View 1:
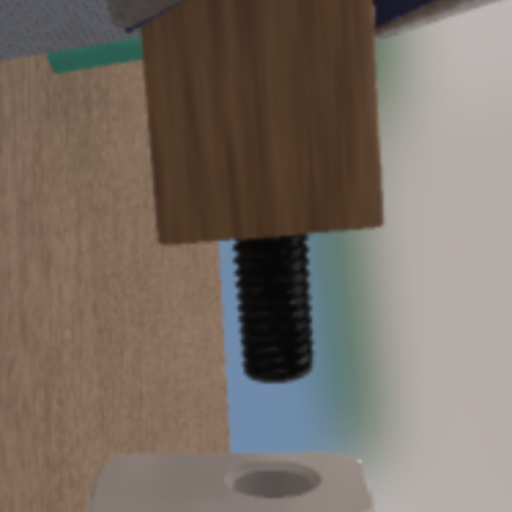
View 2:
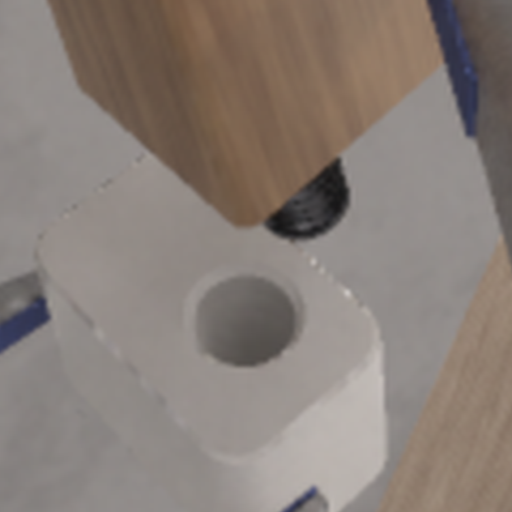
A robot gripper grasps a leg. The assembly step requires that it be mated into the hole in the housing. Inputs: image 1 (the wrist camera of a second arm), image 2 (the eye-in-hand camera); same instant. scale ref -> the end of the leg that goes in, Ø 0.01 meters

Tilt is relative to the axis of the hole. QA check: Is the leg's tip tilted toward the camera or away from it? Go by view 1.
The tip is tilted 6° away from the camera.
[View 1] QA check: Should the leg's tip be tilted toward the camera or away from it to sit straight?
The tip should be tilted 6° toward the camera.
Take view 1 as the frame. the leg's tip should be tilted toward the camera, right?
yes
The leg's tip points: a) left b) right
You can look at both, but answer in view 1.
b
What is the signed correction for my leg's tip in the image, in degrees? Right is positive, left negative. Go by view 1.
-4°
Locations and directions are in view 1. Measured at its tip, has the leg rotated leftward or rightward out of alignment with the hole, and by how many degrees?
Rightward, 4°
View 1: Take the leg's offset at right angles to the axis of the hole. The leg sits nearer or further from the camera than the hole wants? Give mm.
Further, 9 mm.
